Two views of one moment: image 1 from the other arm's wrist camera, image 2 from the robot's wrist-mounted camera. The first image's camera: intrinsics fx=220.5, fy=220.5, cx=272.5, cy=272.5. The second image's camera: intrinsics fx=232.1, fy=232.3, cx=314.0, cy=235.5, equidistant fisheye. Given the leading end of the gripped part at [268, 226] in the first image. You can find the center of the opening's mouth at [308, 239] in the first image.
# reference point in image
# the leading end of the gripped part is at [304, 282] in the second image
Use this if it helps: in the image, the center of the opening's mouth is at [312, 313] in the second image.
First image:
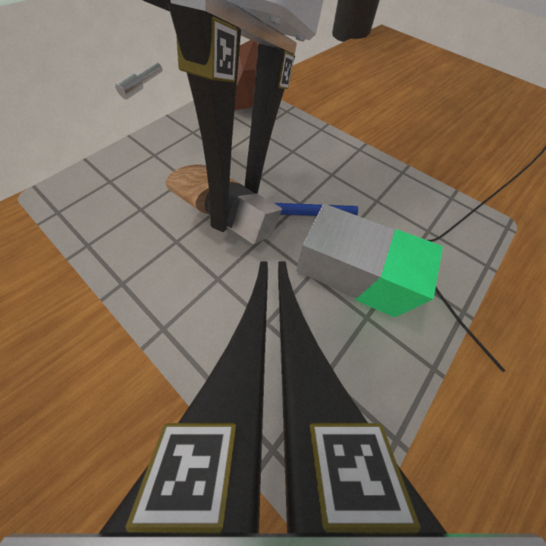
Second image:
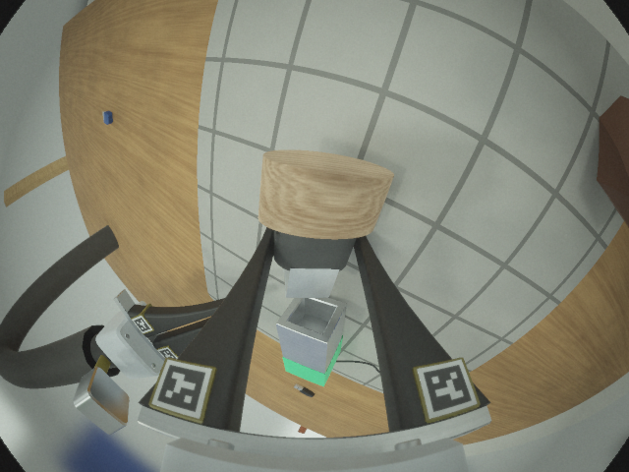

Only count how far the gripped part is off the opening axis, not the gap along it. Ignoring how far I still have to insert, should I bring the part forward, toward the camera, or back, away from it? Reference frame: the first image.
I should bring it back.
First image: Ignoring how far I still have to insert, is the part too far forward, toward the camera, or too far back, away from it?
It's too far forward.
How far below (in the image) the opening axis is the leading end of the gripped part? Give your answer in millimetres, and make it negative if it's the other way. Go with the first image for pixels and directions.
2.3
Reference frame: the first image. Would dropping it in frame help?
No
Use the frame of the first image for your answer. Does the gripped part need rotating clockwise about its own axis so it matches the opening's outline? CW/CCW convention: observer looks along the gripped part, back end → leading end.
Yes
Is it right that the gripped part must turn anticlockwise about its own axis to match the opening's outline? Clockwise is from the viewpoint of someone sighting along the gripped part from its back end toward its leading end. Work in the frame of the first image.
No
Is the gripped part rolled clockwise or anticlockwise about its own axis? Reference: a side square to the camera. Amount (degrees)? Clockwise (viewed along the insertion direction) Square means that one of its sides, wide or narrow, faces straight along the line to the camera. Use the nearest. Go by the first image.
26° clockwise
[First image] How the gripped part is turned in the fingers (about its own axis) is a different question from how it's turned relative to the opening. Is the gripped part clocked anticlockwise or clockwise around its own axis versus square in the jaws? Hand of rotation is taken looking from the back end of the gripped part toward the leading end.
Anticlockwise
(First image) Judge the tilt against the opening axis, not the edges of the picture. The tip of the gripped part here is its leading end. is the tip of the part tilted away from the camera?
no
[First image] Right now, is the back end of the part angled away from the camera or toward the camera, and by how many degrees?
Away from the camera, 7 degrees
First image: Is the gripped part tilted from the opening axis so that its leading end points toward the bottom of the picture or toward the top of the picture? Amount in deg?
9° down
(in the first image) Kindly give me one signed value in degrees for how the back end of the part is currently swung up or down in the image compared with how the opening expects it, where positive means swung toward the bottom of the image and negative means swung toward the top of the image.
-9°
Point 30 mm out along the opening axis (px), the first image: [271, 224]
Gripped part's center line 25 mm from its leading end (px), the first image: [242, 209]
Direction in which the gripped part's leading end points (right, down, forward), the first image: [0.79, 0.55, -0.25]
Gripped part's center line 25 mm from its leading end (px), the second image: [312, 251]
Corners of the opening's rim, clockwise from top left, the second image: [304, 295], [336, 306], [322, 333], [287, 320]
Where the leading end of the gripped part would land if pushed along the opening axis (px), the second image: [306, 313]
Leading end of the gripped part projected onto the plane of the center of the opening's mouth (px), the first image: [307, 242]
